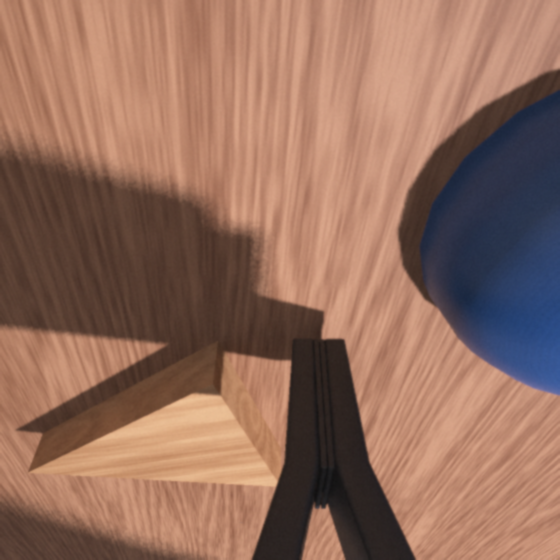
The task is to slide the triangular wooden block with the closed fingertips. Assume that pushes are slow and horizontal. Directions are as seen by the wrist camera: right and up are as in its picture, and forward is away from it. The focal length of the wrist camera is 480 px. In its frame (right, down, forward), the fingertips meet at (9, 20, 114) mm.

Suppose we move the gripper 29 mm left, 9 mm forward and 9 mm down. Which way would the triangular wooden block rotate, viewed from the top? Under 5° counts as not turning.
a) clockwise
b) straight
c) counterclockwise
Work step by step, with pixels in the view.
The push goes from (316, 364) to (199, 392).
In the view, it goes mostly left.
The center of mass is at (175, 432).
The push's line passes above the center of mass.
Pushing left, above the center of mass, turns it counterclockwise.
Answer: c

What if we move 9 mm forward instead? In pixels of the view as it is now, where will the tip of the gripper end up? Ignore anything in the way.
(313, 358)
